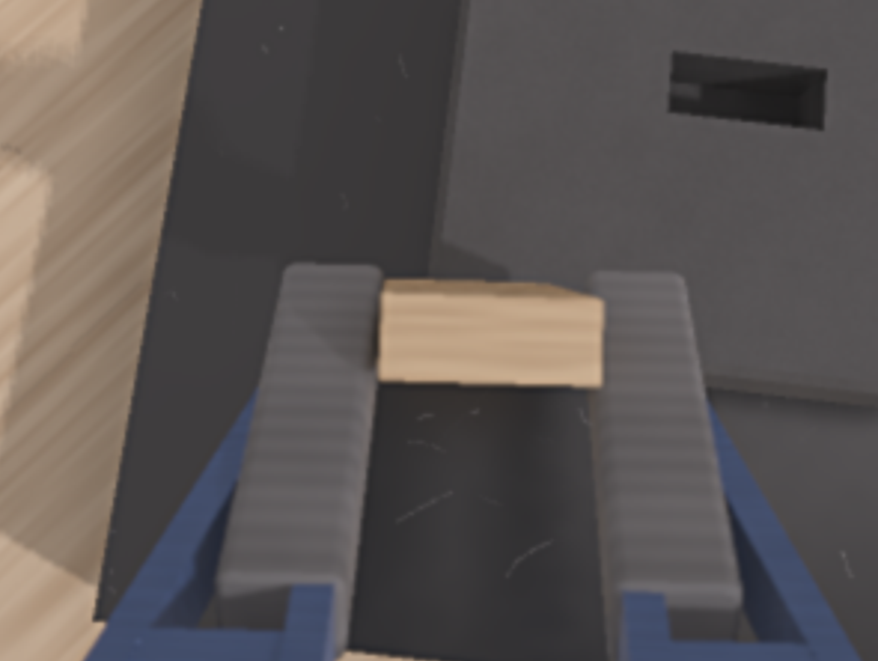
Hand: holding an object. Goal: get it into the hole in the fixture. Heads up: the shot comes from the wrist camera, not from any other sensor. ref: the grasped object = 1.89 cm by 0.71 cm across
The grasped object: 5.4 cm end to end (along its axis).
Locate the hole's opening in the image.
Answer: [747, 90]
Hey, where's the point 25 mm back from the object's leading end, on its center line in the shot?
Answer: [475, 323]
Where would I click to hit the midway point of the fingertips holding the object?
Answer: [483, 302]
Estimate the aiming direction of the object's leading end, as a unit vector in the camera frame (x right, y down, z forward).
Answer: [-0.06, 0.20, 0.98]
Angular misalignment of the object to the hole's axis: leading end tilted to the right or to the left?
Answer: left
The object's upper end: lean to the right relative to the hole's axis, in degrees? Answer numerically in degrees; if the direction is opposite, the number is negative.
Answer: +2
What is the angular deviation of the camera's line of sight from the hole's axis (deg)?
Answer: 17
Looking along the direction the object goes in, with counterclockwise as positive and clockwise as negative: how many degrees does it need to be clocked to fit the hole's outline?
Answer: -5°
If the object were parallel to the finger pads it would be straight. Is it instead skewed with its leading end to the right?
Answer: no
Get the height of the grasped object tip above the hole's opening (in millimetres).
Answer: 5
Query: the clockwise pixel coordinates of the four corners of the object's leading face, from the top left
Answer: [385, 279], [545, 283], [544, 345], [383, 341]
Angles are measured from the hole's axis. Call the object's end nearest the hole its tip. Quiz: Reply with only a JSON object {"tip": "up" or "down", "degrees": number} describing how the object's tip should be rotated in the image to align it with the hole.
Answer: {"tip": "down", "degrees": 8}
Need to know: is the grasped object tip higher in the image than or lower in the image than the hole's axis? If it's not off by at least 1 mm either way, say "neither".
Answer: lower
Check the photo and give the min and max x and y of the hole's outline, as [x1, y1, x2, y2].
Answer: [667, 50, 827, 131]
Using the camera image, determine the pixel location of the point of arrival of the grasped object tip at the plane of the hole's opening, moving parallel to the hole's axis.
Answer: [464, 316]
